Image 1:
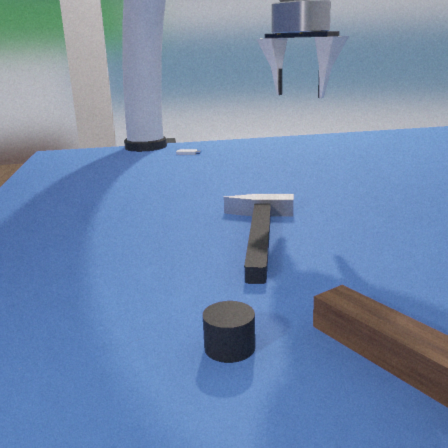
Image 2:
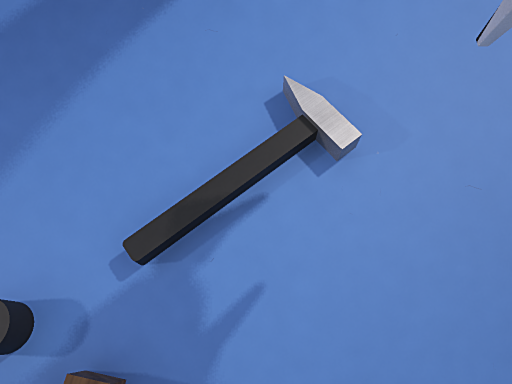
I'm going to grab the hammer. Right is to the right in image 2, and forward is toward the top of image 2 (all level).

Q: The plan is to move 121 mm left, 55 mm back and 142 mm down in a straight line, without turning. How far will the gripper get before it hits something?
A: About 172 mm
